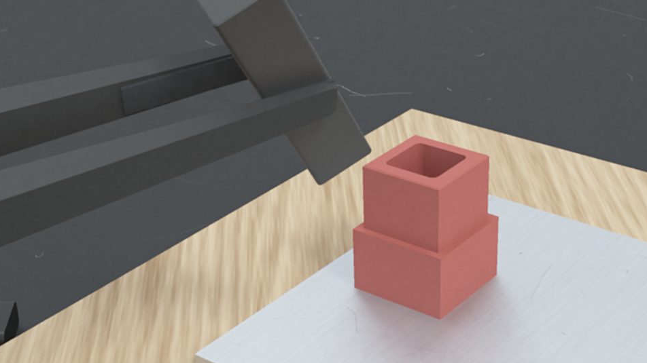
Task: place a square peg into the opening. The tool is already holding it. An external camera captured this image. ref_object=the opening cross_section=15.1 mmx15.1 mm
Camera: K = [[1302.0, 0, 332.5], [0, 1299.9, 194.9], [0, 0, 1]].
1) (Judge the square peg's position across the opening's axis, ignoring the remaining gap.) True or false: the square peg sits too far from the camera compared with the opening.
False
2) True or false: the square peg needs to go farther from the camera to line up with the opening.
True
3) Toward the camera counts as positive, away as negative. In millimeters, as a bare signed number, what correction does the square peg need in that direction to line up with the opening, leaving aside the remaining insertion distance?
-36.1
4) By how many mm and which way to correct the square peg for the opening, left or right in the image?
21.4 mm right
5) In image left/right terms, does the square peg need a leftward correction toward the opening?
No
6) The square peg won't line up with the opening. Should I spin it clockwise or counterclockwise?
Spin it 30.6° counterclockwise.
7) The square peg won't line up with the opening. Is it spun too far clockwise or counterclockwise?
It's spun 30.6° too far clockwise.
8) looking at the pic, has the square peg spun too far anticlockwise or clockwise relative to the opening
clockwise
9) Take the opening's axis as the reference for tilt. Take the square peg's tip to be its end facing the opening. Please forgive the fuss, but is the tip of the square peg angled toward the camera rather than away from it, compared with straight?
No
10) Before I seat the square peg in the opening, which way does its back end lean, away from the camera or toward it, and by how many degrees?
Toward the camera, by 28.8 degrees.
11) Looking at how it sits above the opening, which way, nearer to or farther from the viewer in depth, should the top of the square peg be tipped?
Away from the viewer
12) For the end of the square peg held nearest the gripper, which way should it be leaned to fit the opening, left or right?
right
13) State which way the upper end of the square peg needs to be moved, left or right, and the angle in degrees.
Right, 17.7 degrees
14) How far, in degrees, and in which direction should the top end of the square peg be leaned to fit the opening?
17.7° to the right
